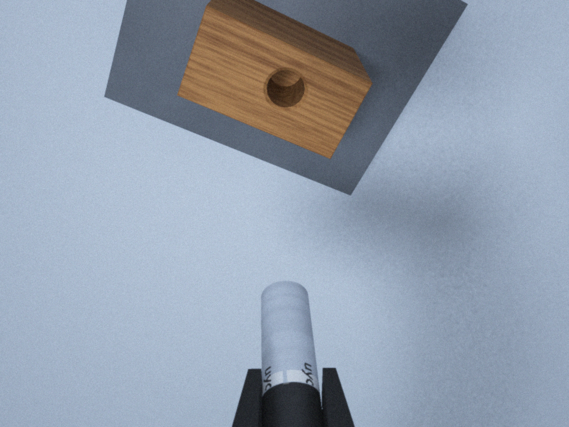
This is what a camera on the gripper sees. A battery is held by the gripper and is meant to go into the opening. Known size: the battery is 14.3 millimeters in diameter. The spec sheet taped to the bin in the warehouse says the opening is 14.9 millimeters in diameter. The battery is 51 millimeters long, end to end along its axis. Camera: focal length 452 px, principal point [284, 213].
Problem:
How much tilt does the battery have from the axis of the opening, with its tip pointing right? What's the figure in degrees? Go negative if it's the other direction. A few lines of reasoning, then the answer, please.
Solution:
Tip at [284, 296]
30 mm back along its center line: [290, 386]
If it were straight, that would be at [284, 381]
The difference has a component of 5.8 px right
At about 4.03 px/mm, that's 5.8 / 4.03 = 1.4 mm
Its back end leans asin(1.4 / 30) = 3° that way, so its tip points left
Final answer: -3

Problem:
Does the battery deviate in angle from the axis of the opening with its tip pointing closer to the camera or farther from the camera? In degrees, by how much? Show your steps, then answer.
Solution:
Tip at [284, 296]
30 mm back along its center line: [290, 386]
If it were straight, that would be at [284, 381]
The difference has a component of 5.9 px farther from the camera
At about 2.56 px/mm, that's 5.9 / 2.56 = 2.3 mm
Its back end leans asin(2.3 / 30) = 4° that way, so its tip points closer to the camera
Final answer: closer, 4 deg

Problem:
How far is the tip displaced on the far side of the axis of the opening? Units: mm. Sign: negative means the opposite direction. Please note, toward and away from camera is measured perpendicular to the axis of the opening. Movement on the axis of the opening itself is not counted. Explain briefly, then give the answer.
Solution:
Tip at [284, 296], opening at [285, 90]
Gap along the axis ≈ 73.5 mm
Pushed straight in, it lands at [284, 179]
Its miss has a component of 89.1 px farther from the camera
Scale that way ≈ 2.24 px/mm
Offset = 89.1 / 2.24 = 39.8 mm
Final answer: 39.8

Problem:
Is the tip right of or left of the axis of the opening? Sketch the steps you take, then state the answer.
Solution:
Tip at [284, 296], opening at [285, 90]
Gap along the axis ≈ 73.5 mm
Pushed straight in, it lands at [284, 179]
Its miss has a component of 1.6 px left
Scale that way ≈ 2.41 px/mm
Offset = 1.6 / 2.41 = 0.7 mm
Final answer: left
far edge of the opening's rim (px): [285, 108]
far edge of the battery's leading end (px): [284, 312]
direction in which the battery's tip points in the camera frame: [-0.05, -0.61, 0.79]
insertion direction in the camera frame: [0.00, -0.54, 0.84]
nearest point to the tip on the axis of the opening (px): [286, 181]
